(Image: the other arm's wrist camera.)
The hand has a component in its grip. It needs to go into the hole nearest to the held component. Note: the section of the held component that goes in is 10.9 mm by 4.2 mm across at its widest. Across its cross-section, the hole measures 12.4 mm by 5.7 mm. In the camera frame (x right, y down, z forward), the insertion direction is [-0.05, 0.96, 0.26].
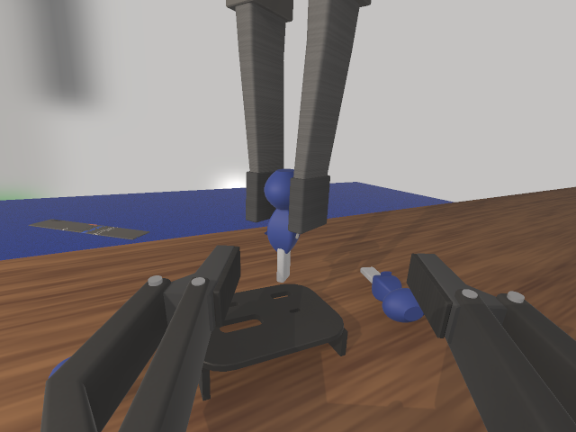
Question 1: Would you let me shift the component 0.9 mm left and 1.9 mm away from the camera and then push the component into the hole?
No. Roll the component 44° clockwise, as seen from its top. Then make that move, and guide it straight in.

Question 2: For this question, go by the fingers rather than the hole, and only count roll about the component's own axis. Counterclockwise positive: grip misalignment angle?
+15°

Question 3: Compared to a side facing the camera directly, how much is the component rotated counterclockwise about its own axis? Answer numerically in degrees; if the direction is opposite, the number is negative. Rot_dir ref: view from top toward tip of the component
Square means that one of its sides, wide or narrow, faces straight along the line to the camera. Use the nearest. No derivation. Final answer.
-21
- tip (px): (283, 278)
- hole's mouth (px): (281, 294)
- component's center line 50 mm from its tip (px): (285, 189)
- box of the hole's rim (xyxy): [270, 291, 291, 298]
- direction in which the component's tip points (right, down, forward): [-0.03, 0.96, 0.29]
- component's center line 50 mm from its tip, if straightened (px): (287, 189)
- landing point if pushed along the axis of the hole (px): (282, 296)
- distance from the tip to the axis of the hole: 2.1 mm
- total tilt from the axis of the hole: 2°
